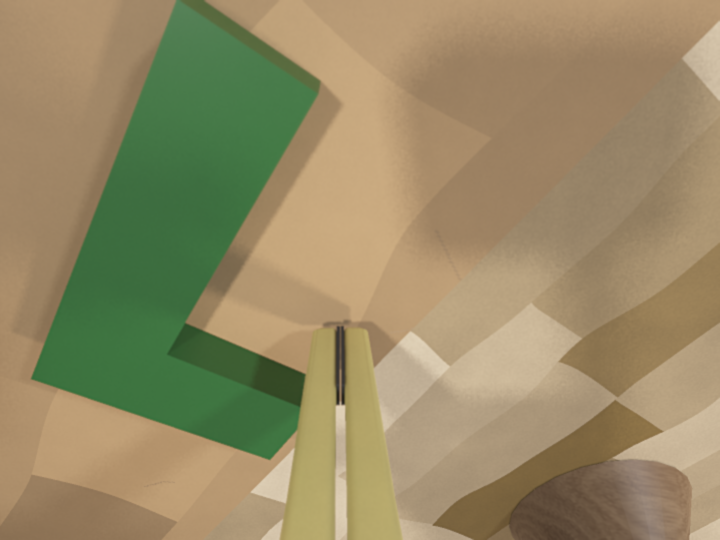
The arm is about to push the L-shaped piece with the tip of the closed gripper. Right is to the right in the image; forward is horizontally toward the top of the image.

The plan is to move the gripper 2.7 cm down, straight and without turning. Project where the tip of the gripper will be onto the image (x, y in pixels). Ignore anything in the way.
[339, 280]

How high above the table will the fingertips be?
-2.2 cm

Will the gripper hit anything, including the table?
Yes.

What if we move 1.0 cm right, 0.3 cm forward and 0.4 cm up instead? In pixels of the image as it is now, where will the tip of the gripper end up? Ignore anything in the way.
[378, 334]
